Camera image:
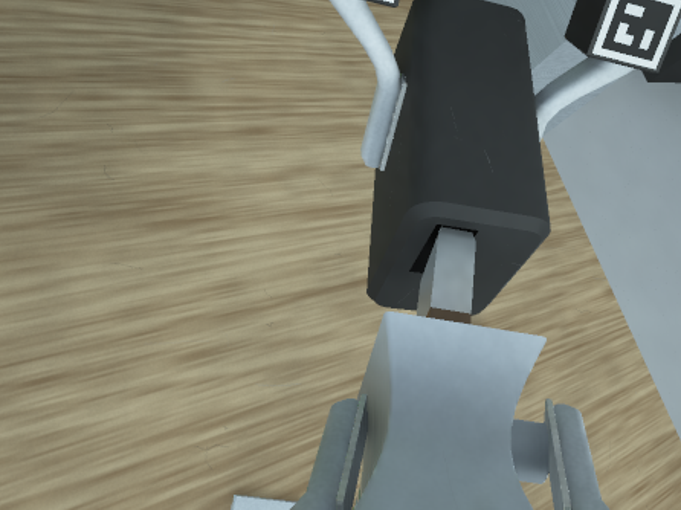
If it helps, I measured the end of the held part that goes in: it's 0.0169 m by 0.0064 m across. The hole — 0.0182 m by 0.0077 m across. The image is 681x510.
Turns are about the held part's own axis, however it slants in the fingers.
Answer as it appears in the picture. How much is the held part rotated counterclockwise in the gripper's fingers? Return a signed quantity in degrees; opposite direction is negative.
-12

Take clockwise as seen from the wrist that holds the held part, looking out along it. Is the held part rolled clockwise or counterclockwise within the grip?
clockwise

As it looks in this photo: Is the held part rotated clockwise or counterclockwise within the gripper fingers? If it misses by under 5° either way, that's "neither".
clockwise
